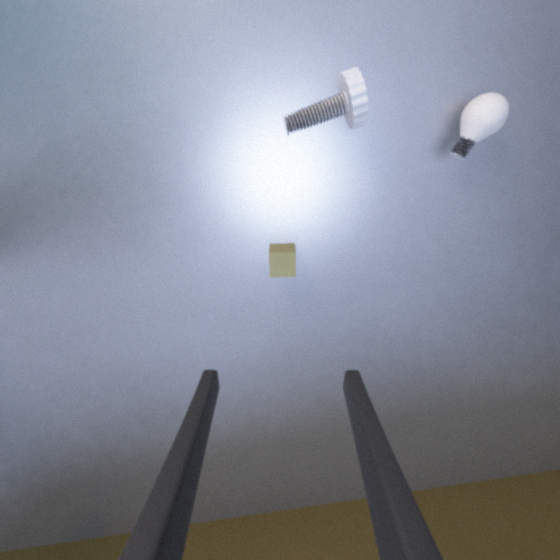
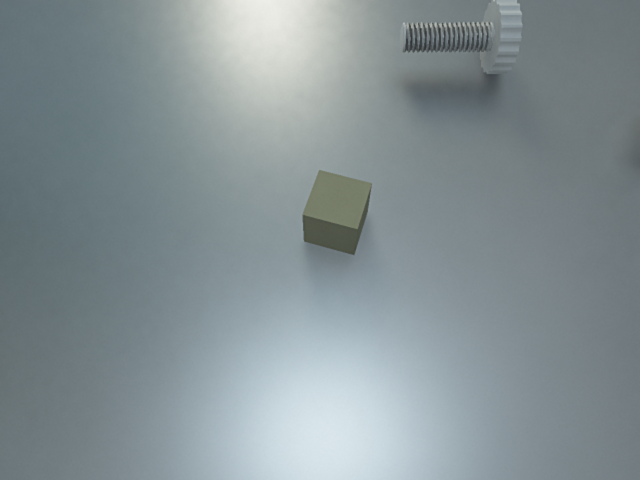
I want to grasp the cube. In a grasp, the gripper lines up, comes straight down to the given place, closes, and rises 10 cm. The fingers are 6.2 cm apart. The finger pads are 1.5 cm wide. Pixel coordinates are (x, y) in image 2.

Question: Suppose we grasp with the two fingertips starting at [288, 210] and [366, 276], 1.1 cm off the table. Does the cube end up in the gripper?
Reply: No
